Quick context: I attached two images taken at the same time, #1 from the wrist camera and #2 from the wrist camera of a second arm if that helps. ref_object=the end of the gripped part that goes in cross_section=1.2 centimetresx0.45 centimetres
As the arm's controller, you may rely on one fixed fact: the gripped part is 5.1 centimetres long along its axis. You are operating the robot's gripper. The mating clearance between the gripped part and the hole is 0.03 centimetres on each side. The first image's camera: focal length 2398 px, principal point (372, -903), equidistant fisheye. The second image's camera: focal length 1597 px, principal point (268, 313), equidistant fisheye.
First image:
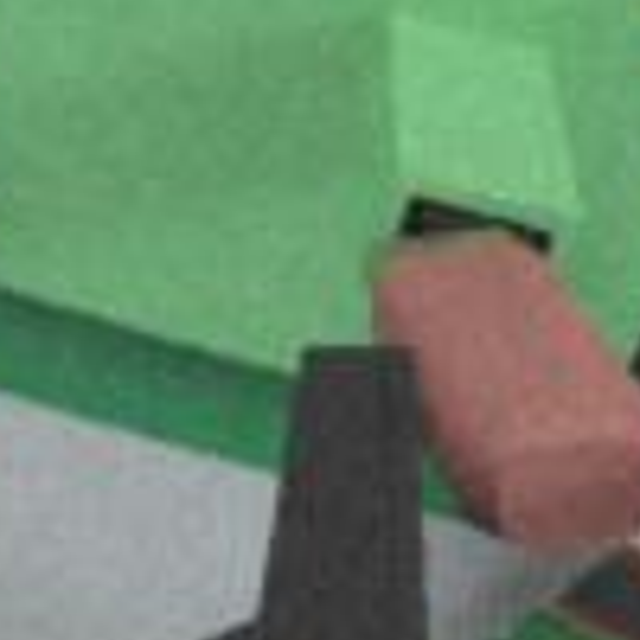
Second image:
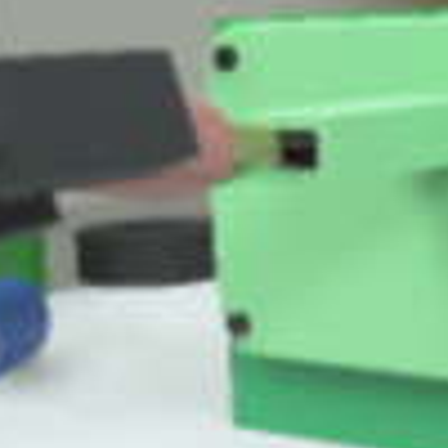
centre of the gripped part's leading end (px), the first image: (432, 258)
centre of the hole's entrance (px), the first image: (474, 239)
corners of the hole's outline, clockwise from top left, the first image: (412, 194), (554, 232), (534, 282), (393, 244)
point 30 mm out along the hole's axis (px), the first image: (493, 411)
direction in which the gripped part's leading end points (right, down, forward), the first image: [-0.16, 0.17, 0.97]
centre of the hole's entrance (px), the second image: (279, 149)
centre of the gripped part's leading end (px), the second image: (243, 160)
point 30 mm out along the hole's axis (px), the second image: (117, 173)
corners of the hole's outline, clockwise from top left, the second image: (242, 129), (317, 130), (318, 170), (243, 167)
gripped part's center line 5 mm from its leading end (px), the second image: (220, 157)
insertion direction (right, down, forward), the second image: [0.63, -0.17, 0.75]
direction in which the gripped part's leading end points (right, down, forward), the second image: [0.55, 0.00, 0.83]
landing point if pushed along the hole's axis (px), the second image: (260, 157)
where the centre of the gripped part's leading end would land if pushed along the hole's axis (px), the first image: (431, 240)
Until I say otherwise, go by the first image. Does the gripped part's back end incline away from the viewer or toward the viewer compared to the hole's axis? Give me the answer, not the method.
toward
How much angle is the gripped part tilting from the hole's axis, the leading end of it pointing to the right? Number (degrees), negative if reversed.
-9
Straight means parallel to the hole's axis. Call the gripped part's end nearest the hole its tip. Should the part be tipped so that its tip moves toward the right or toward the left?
Its tip should move toward the right.
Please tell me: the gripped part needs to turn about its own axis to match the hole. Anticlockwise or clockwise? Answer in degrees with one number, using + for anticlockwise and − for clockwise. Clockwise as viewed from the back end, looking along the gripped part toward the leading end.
-20
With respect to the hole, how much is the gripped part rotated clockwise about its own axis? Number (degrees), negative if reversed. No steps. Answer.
-20
